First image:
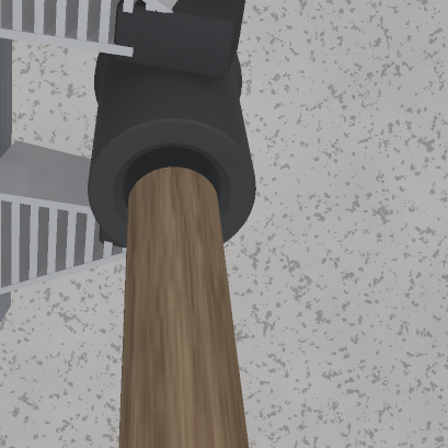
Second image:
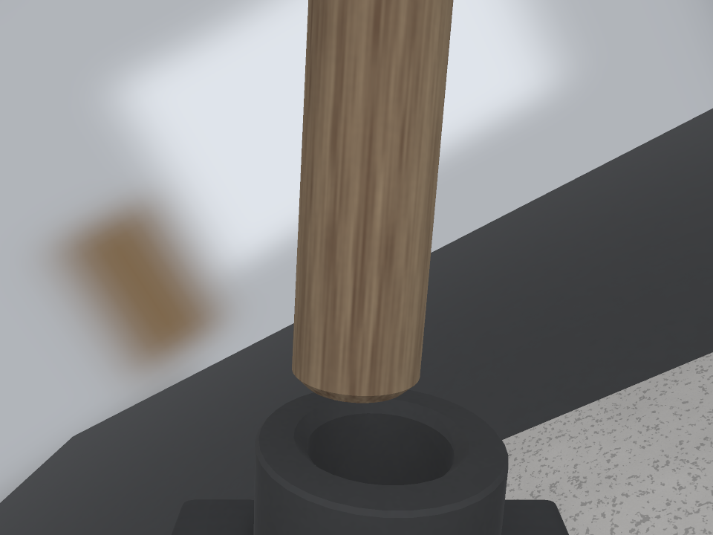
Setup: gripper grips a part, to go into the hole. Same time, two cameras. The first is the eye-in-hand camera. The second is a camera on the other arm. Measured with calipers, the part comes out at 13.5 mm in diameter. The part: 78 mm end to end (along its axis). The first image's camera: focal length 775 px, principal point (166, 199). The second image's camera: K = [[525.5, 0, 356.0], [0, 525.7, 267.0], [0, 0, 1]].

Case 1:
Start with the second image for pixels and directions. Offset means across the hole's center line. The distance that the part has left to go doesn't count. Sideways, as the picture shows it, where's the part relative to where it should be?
Too far left

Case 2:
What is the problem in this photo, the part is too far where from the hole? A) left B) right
A

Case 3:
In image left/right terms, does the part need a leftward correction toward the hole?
No
